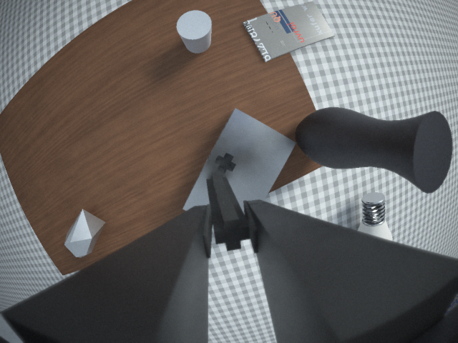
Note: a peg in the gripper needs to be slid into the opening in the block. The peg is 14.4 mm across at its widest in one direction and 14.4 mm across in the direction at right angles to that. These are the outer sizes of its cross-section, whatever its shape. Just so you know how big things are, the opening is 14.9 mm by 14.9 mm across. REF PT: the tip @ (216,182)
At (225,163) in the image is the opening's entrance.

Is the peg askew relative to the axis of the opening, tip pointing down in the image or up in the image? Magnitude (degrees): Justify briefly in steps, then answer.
Tip at (216,182)
50 mm back along its center line: (225,211)
If it were straight, that would be at (216,206)
The difference has a component of 4.7 px down in the image
At about 1.85 px/mm, that's 4.7 / 1.85 = 2.5 mm
Its back end leans asin(2.5 / 50) = 3° that way, so its tip points up in the image
Answer: up, 3°
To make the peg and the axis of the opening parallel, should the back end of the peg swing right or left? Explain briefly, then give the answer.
Tip at (216,182)
50 mm back along its center line: (225,211)
If it were straight, that would be at (216,206)
The difference has a component of 9.2 px right
At about 2.01 px/mm, that's 9.2 / 2.01 = 4.6 mm
Its back end leans asin(4.6 / 50) = 5° that way, so its tip points left
Answer: left
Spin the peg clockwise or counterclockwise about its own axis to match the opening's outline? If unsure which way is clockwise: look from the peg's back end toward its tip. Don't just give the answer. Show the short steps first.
Across its tip, its midline runs from (206,183) to (226,180)
Matched to the opening, that would run from (207,177) to (225,186)
So it's rolled about 33° counterclockwise
Answer: clockwise
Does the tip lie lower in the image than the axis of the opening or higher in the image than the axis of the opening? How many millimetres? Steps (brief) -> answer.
Tip at (216,182), opening at (225,163)
Gap along the axis ≈ 4.8 mm
Pushed straight in, it lands at (216,180)
Its miss has a component of 16.8 px down in the image
Scale that way ≈ 1.33 px/mm
Offset = 16.8 / 1.33 = 12.6 mm
Answer: lower, 12.6 mm
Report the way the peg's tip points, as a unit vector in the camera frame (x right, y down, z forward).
[-0.14, -0.23, 0.96]
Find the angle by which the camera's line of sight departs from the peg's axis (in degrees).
18°
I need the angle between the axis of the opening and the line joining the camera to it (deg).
10°
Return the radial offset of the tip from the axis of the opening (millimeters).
14.2 mm
